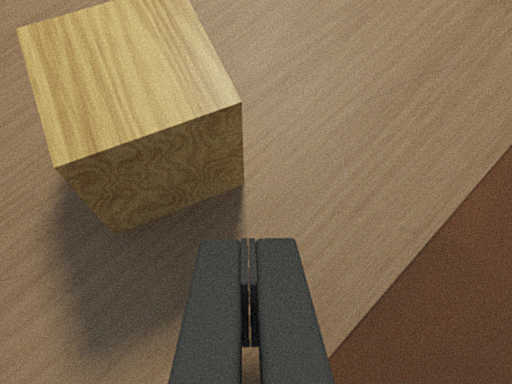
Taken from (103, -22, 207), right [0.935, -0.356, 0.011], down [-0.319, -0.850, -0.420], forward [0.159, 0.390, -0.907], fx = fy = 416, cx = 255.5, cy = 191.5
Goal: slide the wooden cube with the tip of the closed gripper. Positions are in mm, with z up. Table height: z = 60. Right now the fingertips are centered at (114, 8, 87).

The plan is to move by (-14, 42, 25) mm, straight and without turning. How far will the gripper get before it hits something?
About 32 mm
